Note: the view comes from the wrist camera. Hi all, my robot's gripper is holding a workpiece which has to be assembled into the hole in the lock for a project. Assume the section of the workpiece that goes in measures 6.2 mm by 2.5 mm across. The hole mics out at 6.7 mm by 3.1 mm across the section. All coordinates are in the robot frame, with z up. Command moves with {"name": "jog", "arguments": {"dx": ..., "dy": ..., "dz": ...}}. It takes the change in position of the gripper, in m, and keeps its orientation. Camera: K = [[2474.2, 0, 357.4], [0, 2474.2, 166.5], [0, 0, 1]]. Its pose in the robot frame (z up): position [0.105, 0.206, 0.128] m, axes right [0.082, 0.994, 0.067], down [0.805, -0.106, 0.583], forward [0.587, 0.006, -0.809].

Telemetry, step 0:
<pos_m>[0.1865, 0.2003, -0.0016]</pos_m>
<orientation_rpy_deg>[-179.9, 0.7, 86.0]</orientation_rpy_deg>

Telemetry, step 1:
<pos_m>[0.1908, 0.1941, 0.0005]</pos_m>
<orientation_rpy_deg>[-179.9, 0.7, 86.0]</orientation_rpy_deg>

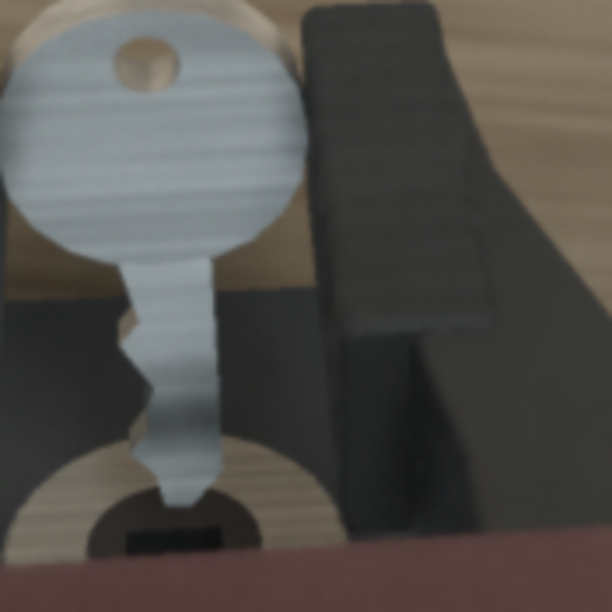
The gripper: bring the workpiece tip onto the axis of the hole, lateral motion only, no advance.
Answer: {"name": "jog", "arguments": {"dx": 0.0000, "dy": -0.0006, "dz": 0.0005}}

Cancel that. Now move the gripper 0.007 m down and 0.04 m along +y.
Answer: {"name": "jog", "arguments": {"dx": 0.0000, "dy": 0.0400, "dz": -0.0070}}

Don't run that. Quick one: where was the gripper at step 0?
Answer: [0.1865, 0.2003, -0.0016]
